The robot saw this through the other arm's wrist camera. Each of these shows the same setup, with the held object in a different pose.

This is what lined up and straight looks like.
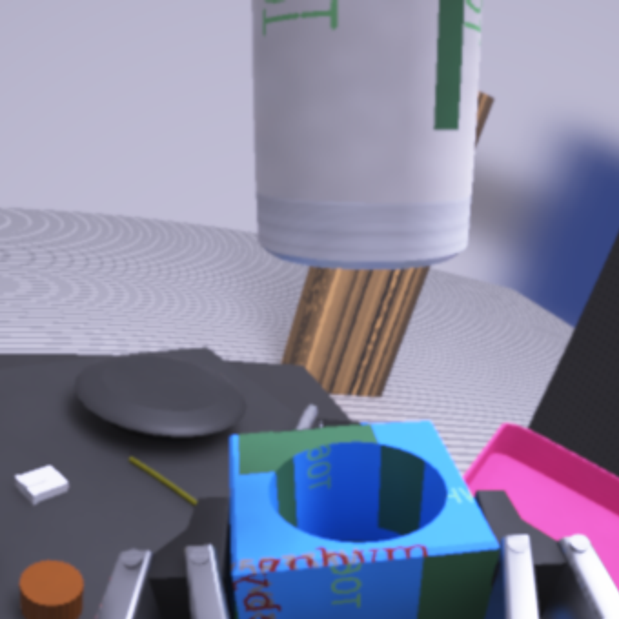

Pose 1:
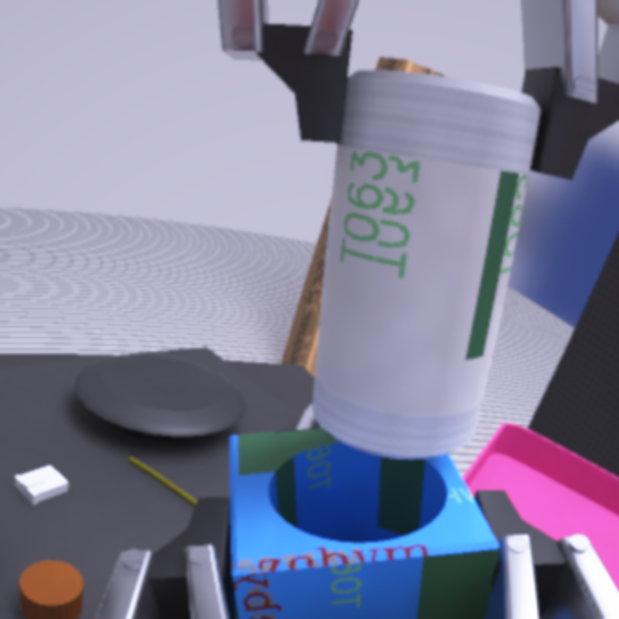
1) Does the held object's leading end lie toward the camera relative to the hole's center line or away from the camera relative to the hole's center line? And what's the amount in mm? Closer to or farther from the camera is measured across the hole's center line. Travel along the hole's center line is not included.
Away, 14 mm
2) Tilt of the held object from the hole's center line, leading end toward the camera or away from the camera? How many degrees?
Toward, 1°
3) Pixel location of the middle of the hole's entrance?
[358, 486]
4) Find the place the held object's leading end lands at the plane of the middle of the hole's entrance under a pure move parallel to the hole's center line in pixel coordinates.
[391, 456]
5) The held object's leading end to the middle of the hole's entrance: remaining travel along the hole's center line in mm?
10 mm

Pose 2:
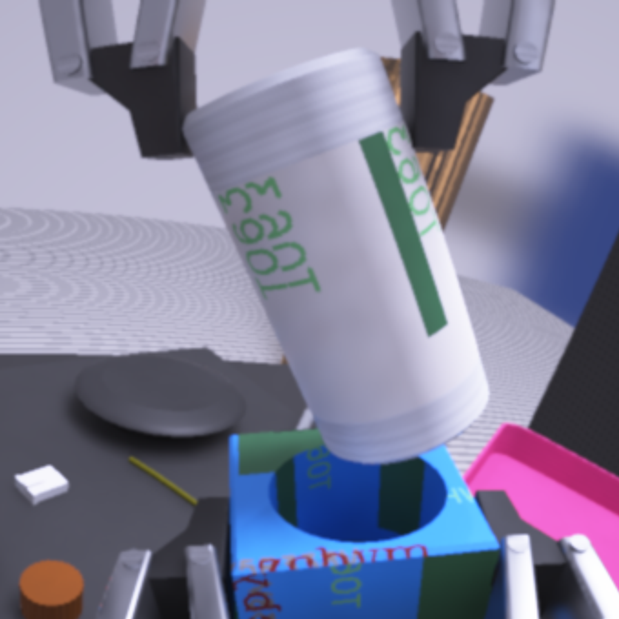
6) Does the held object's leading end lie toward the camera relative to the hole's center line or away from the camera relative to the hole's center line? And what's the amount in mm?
Away, 8 mm
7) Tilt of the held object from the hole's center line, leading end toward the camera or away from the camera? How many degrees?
Away, 2°
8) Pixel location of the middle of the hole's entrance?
[358, 486]
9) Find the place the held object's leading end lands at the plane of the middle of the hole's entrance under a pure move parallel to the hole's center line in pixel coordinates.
[403, 469]
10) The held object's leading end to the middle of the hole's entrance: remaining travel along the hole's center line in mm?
15 mm

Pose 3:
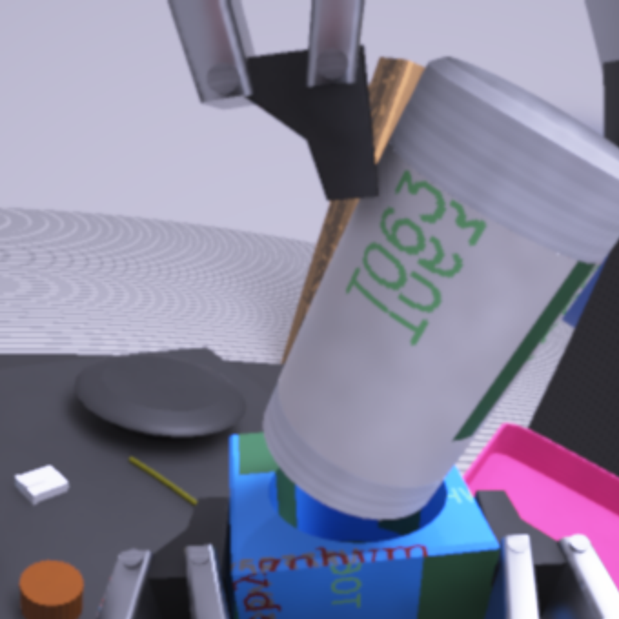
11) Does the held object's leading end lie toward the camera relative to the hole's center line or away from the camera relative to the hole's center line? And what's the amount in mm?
Toward, 6 mm
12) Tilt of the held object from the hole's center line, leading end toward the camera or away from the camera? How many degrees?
Away, 12°
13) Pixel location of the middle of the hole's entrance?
[358, 486]
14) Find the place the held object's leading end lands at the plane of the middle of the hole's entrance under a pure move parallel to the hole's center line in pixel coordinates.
[348, 501]
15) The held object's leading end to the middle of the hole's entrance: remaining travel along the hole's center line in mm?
13 mm

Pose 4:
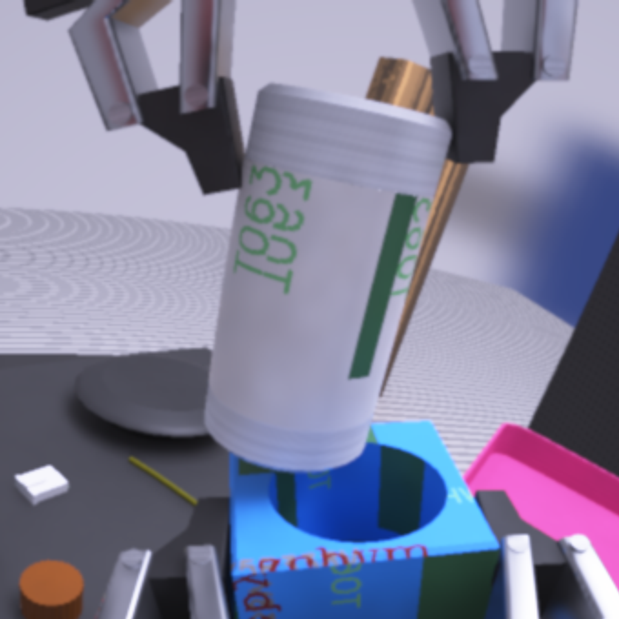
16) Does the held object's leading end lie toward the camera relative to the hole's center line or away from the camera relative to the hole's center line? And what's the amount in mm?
Away, 15 mm
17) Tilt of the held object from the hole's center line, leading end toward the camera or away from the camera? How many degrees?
0°
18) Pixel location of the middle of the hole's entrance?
[358, 486]
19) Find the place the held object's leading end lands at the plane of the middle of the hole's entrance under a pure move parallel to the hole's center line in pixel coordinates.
[285, 456]
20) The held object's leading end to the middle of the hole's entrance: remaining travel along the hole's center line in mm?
7 mm
